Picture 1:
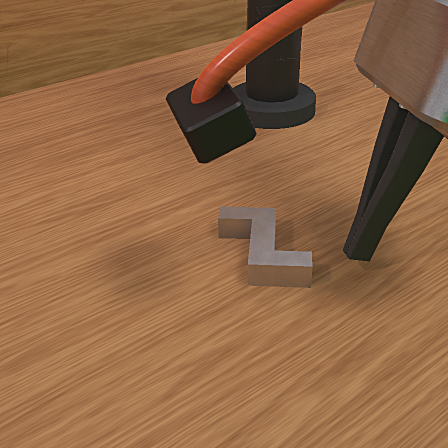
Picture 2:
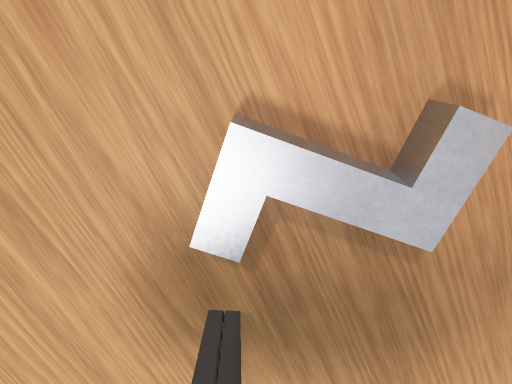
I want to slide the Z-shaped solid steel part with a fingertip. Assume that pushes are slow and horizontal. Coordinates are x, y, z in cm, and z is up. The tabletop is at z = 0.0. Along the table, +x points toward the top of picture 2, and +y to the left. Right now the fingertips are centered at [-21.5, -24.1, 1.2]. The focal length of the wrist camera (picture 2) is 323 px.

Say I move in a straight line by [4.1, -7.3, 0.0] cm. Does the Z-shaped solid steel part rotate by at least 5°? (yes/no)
yes
